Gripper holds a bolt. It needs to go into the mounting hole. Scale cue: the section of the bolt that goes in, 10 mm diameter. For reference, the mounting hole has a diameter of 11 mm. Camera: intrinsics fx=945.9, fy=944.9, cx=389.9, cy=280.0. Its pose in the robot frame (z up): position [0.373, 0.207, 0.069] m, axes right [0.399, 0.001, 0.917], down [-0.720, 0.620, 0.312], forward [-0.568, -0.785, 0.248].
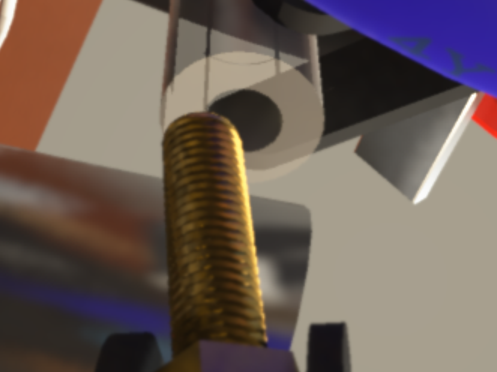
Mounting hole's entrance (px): [243, 121]
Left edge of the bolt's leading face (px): [162, 141]
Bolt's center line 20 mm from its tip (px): [210, 249]
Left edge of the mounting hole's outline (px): [202, 119]
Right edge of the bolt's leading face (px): [239, 141]
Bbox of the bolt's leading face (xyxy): [162, 110, 238, 170]
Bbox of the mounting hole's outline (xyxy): [203, 88, 282, 152]
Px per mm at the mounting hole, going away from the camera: 5.8
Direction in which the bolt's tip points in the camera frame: [-0.19, -0.71, 0.67]
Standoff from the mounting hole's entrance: 10.0 mm
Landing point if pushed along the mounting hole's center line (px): [203, 94]

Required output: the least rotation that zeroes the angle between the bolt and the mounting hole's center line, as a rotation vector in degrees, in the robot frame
[-4, -1, 2]

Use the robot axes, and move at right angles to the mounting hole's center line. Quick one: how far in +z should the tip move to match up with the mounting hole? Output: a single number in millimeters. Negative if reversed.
6.2

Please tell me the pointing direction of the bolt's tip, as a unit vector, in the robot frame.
[0.06, -0.97, -0.23]

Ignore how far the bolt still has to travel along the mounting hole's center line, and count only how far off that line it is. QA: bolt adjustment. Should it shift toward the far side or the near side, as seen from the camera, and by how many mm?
Far side, 4.1 mm

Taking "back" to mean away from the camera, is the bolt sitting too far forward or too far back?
too far forward

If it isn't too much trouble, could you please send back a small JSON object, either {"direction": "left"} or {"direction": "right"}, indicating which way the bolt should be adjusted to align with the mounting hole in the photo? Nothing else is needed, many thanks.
{"direction": "right"}

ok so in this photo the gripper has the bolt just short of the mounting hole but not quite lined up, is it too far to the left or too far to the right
too far to the left

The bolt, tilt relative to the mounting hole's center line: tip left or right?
Left
